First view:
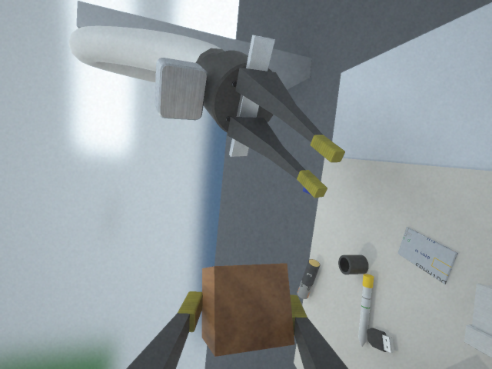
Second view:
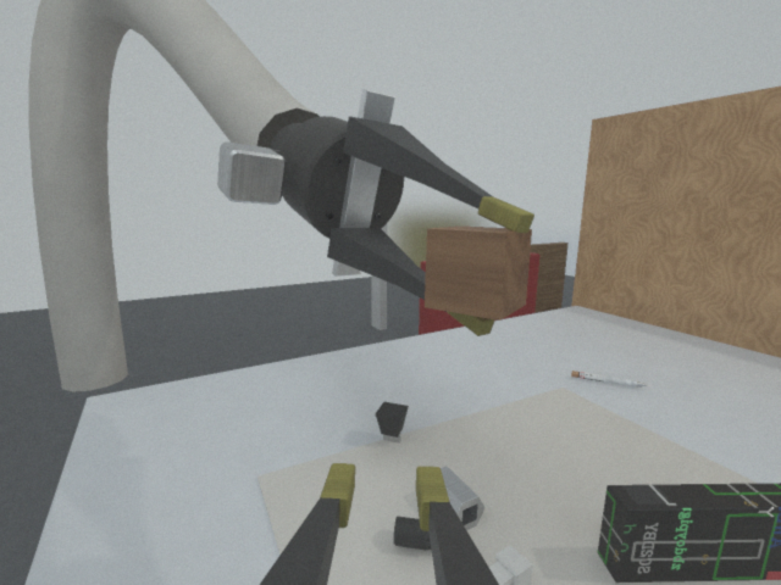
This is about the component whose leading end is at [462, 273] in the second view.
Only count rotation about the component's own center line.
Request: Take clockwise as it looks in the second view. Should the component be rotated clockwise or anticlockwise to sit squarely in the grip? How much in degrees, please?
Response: clockwise, 17.2°
